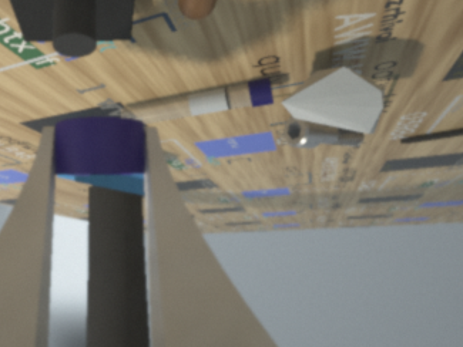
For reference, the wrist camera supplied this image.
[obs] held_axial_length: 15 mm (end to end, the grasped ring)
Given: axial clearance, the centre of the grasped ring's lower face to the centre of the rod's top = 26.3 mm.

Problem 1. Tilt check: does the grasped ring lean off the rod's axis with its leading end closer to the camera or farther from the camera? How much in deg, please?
12 degrees closer
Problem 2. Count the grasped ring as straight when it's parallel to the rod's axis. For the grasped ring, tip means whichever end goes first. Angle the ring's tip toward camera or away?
away
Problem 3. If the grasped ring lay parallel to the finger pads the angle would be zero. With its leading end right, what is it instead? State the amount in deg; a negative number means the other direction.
-1
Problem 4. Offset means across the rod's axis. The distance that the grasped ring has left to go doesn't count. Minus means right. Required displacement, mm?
8 mm
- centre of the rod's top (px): [74, 46]
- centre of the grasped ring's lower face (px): [99, 123]
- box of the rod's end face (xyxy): [52, 33, 96, 57]
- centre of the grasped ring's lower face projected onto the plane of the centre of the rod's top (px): [99, 45]
